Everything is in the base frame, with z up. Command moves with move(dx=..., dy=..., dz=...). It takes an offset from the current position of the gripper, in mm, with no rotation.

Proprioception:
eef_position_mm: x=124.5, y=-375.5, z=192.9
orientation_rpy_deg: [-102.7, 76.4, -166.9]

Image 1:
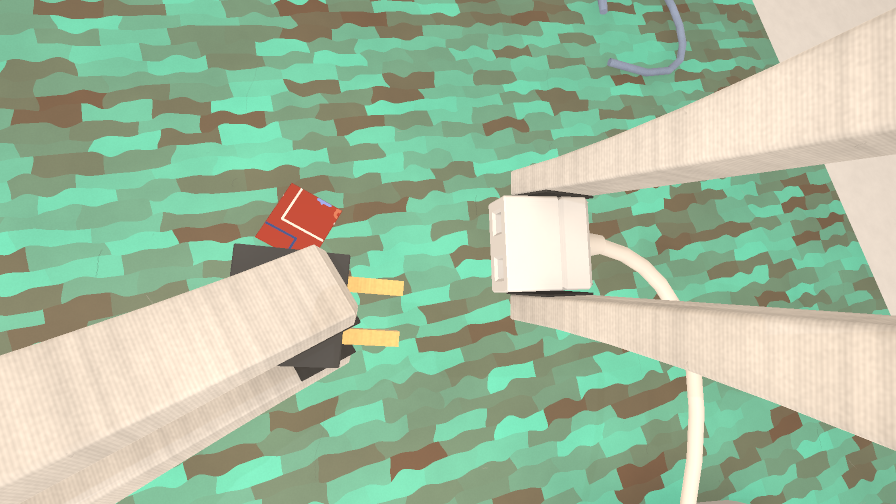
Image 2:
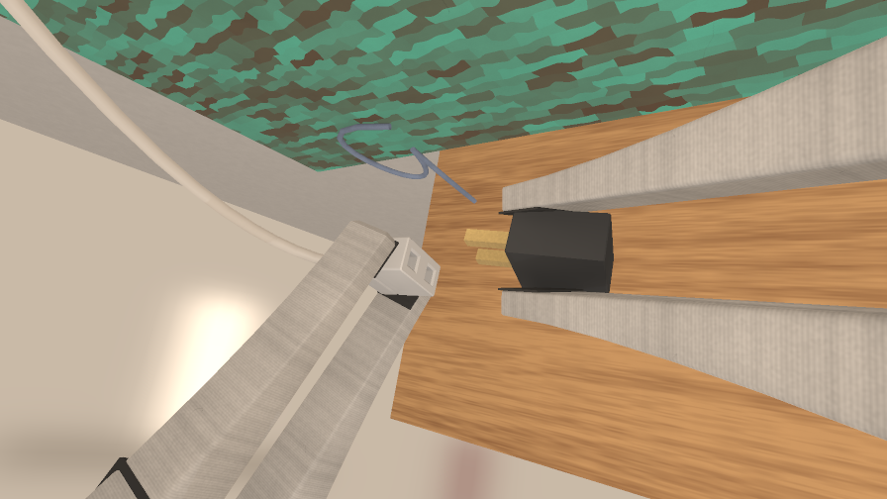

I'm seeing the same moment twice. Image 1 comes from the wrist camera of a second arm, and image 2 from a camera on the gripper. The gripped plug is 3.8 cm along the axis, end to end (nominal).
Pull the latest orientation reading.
[-102.7, 76.4, -166.9]
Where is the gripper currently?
x=124.5, y=-375.5, z=192.9
